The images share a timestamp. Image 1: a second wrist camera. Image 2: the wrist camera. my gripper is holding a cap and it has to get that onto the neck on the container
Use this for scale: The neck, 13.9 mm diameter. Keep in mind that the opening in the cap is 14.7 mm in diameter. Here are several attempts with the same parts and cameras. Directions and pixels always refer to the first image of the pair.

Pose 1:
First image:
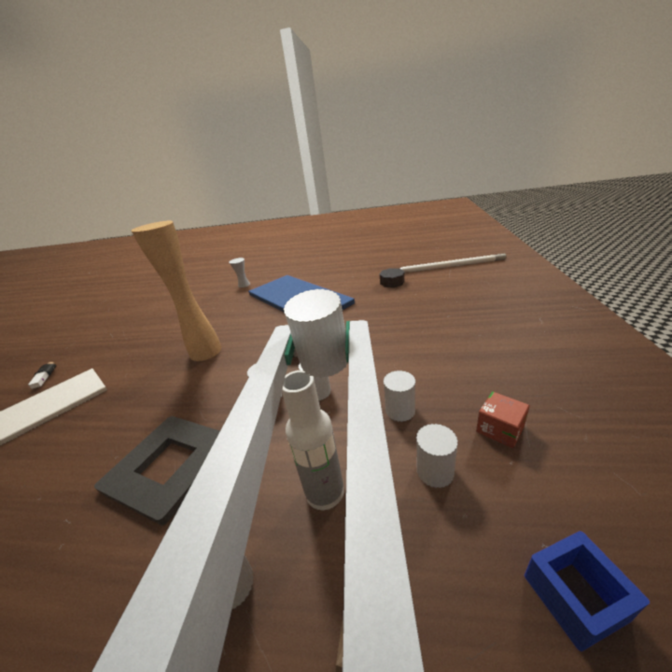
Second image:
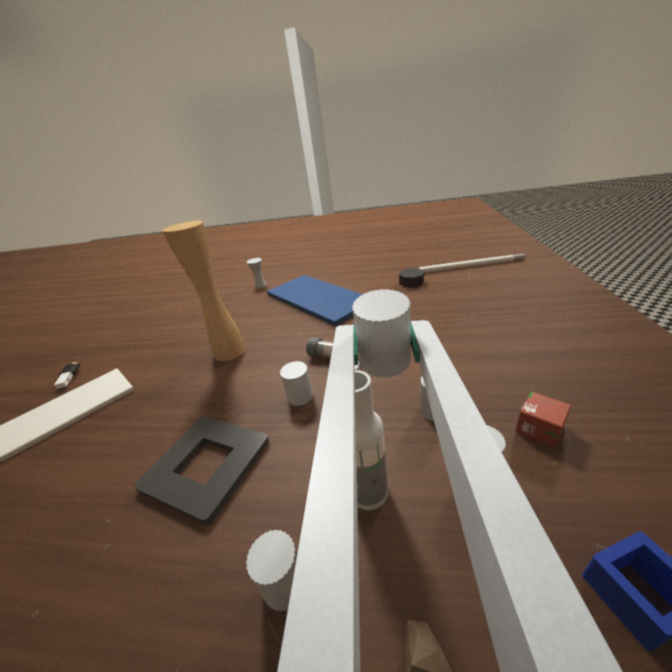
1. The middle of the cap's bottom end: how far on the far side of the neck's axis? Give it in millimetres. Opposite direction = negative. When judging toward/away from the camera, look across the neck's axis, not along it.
-3
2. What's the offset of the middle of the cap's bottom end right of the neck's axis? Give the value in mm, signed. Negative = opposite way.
13
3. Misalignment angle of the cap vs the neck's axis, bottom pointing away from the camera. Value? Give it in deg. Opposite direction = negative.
5.4

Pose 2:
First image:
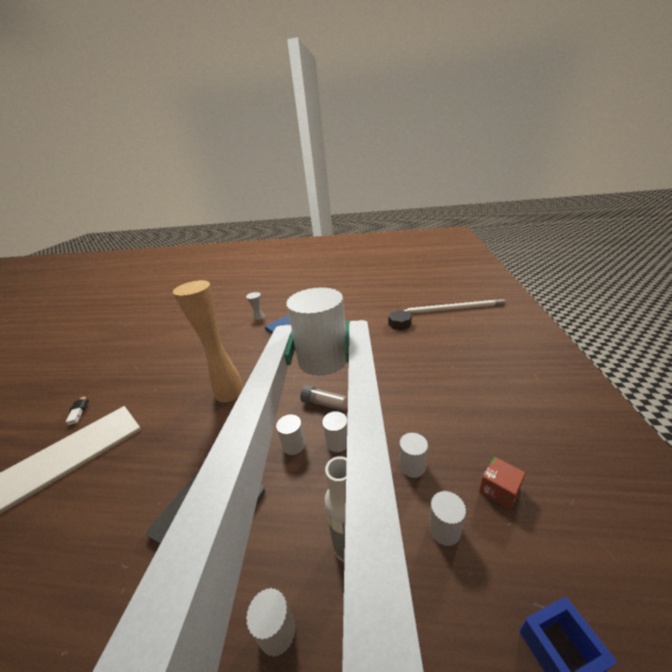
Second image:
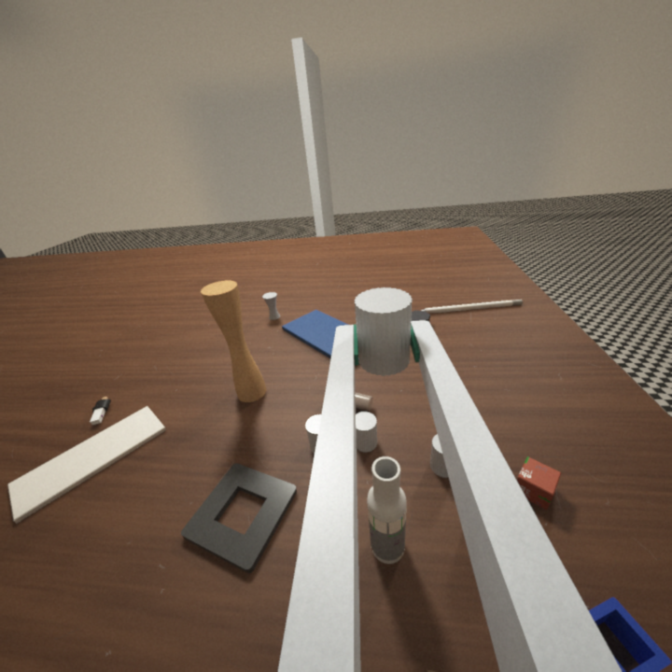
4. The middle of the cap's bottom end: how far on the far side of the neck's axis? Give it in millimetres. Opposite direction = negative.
0
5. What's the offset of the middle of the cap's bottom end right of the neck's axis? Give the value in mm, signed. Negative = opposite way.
0
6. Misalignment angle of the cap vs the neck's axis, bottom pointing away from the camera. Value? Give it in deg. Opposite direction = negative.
0.0

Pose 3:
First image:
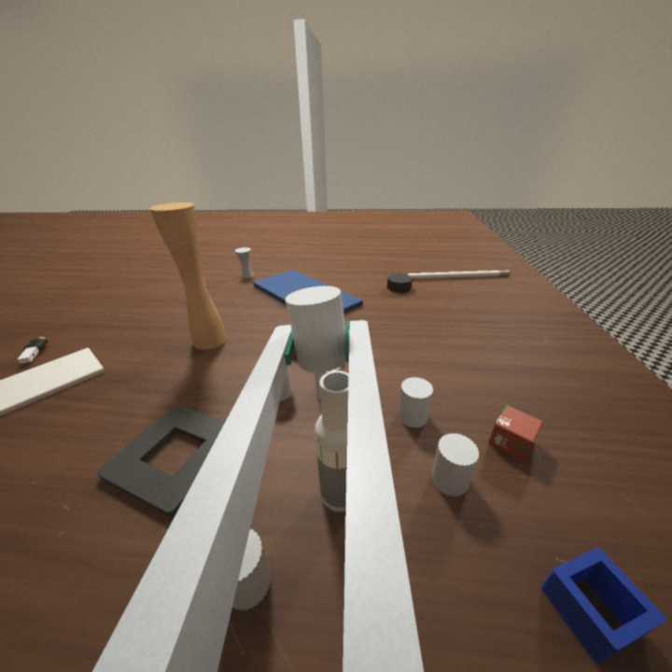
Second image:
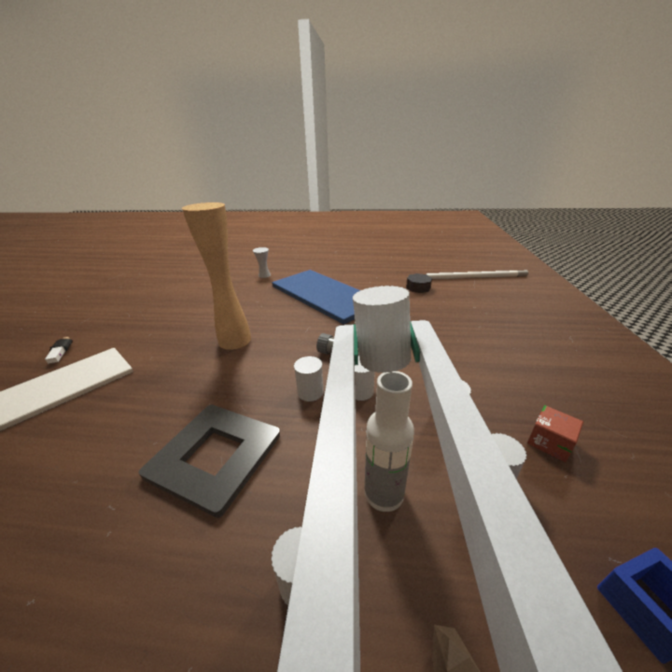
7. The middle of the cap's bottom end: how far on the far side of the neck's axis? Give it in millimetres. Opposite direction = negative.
-1
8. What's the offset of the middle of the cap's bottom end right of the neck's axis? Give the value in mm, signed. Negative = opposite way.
-5
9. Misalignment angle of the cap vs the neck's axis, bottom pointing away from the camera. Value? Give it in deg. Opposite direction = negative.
-7.2
